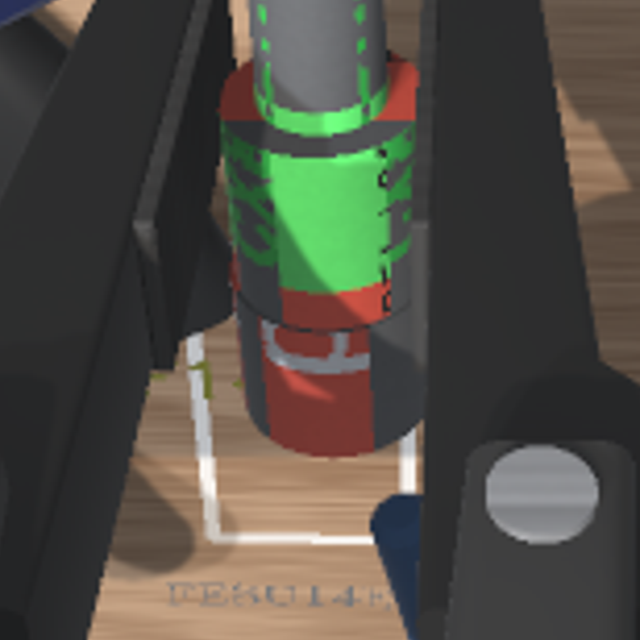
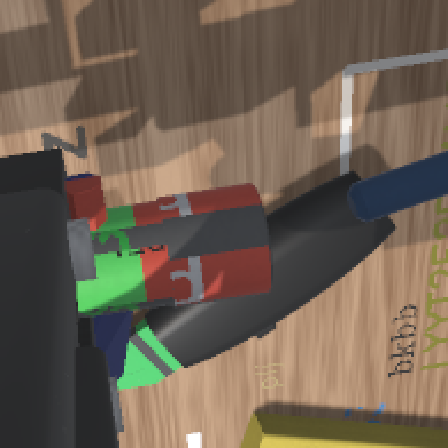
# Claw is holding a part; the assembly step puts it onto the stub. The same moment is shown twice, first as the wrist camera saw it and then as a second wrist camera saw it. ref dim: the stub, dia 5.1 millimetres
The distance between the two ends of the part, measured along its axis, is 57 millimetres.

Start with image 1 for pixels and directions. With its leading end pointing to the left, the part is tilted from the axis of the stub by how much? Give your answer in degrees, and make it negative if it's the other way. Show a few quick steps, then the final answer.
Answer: Leading end at x=340, y=387
30 mm back along its center line: x=319, y=56
If it were straight, that would be at x=237, y=81
The difference has a component of 86.8 px to the right
At about 15.57 px/mm, that's 86.8 / 15.57 = 5.6 mm
Its rear end leans asin(5.6 / 30) = 11° that way, so its leading end points to the left
So: 11
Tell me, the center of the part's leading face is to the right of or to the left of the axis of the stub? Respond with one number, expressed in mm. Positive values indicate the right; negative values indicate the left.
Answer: -1.2
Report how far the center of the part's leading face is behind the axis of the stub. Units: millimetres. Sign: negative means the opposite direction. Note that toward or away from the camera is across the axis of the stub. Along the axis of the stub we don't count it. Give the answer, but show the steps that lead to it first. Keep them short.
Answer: Image 1: leading end at x=340, y=387, stub at x=399, y=511
Image 2: leading end at x=260, y=237, stub at x=351, y=205
Let g be the gap along the axis, d the offset away from image 1's camera, and s the offset to the right in image 1
s ≈ -1.2 mm
In image 1 it looks 10.0 mm out along the axis: 0.62 g + 0.79 d + 0.01 s = 10.0
In image 2 it looks 11.8 mm out along the axis: 0.98 g + 0.21 d - 0.06 s = 11.8
Solving: g = 11.1 mm, d = 3.9 mm
So: 3.9
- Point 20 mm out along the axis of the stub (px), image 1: x=342, y=338
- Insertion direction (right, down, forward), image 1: [0.17, 0.79, 0.59]
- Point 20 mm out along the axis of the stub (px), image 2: x=196, y=259
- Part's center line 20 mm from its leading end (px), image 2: x=106, y=261
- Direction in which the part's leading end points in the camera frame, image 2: [0.99, -0.15, -0.08]
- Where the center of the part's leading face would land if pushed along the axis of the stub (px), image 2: x=345, y=208
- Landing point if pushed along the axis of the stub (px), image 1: x=372, y=479
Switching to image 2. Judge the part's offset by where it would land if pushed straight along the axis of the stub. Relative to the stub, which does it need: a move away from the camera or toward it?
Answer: toward
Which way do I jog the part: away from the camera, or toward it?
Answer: toward
